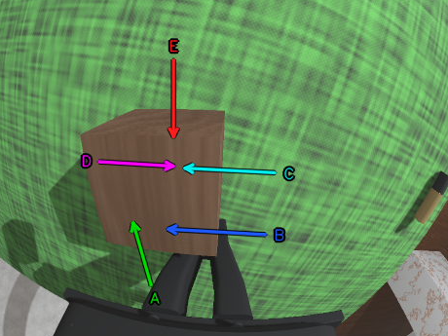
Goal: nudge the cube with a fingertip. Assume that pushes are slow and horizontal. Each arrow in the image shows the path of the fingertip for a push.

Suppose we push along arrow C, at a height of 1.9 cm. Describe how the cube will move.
It slides along with almost no turn.
